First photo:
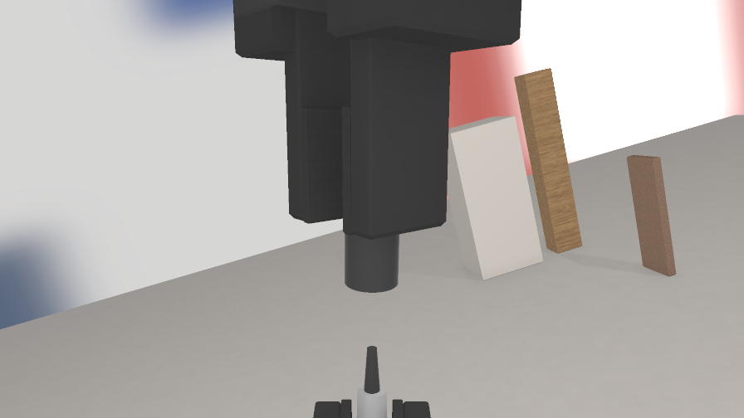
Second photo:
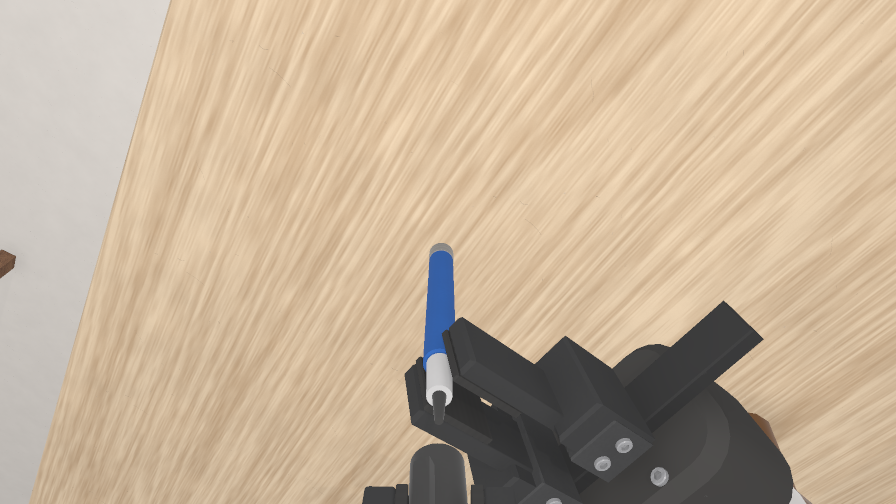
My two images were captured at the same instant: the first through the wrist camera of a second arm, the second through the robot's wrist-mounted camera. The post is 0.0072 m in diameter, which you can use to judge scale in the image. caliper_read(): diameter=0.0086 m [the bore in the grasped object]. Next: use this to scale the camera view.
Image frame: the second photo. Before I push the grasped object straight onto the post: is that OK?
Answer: Yes. It's lined up and straight, so guide it straight on.

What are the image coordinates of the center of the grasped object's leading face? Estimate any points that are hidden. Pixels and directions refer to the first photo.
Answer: [371, 283]

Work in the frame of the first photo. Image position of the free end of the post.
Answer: [372, 348]

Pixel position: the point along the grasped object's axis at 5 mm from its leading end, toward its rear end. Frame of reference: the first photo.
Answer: [371, 261]

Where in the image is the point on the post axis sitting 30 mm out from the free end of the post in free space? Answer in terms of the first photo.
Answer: [372, 213]

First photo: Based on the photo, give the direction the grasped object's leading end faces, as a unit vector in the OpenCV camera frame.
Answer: [-0.02, 0.98, 0.19]

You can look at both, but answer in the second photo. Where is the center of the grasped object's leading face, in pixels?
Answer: [437, 464]

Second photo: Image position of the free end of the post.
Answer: [438, 421]

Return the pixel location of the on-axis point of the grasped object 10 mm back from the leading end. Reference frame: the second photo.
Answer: [438, 499]

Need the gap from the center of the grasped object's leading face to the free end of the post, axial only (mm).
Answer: 14.7 mm

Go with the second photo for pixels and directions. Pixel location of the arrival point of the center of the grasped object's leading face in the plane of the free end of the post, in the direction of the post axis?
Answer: [438, 421]

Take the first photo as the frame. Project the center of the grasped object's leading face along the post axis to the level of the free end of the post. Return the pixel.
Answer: [371, 347]
